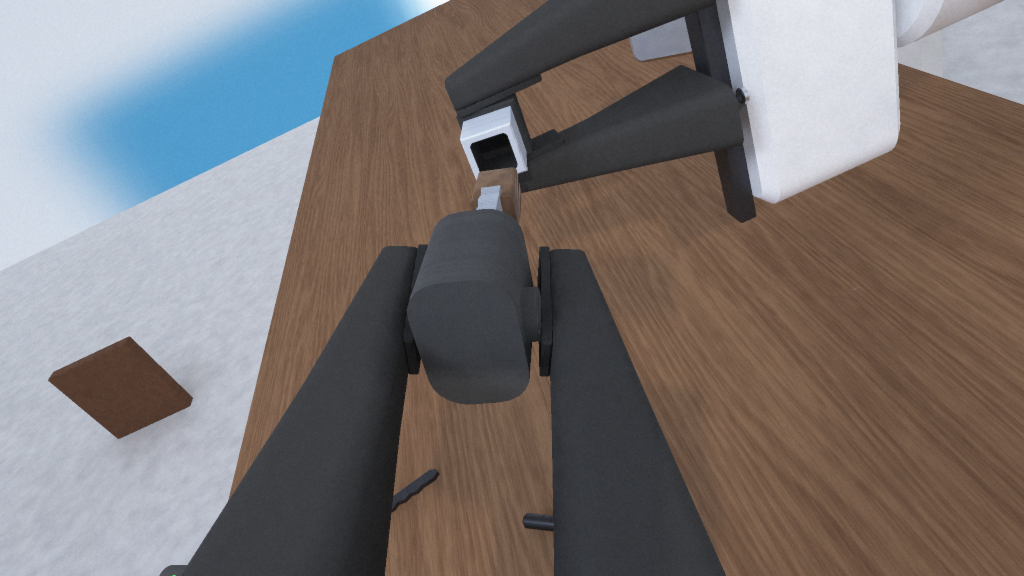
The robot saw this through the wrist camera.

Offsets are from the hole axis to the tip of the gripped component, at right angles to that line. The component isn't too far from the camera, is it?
Yes, it is.
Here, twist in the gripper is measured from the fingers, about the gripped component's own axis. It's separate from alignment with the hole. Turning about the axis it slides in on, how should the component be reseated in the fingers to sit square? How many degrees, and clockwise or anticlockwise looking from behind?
11 degrees clockwise
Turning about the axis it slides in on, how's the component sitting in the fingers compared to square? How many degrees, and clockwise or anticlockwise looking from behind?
11 degrees anticlockwise
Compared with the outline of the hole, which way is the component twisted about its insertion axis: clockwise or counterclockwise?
It's twisted clockwise.
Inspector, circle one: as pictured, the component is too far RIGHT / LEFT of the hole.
Right
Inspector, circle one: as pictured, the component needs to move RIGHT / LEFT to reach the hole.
Left
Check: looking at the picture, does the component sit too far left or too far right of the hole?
Too far right
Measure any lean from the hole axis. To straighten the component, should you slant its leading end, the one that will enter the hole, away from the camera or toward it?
away
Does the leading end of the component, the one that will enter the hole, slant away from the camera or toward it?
toward
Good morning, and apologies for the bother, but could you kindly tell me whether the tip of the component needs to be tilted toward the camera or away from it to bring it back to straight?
Away
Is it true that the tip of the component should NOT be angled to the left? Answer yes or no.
no
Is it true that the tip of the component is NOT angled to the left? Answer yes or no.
yes
